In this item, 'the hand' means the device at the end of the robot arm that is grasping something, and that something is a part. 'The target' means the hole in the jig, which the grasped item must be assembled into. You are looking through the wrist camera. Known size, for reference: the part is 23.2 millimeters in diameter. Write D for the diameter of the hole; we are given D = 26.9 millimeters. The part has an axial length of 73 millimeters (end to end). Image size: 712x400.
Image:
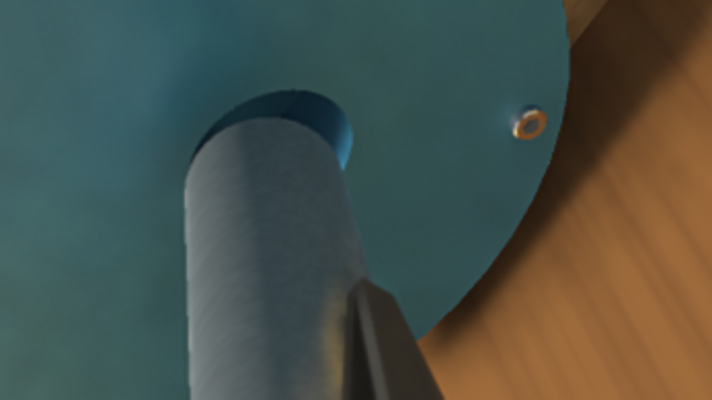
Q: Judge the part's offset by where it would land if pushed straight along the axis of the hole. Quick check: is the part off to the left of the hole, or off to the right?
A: It's off to the left.

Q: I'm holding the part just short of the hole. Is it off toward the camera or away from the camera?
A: It's off toward the camera.

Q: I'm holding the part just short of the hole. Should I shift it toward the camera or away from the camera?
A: I should shift it away from the camera.

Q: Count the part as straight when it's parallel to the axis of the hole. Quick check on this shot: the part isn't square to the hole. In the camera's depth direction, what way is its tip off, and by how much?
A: Away from the camera, 19°

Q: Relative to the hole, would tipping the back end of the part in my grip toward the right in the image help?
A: Yes

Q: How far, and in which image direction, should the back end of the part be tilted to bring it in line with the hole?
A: 8° to the right

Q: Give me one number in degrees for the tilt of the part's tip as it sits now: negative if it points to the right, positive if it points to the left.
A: -8°
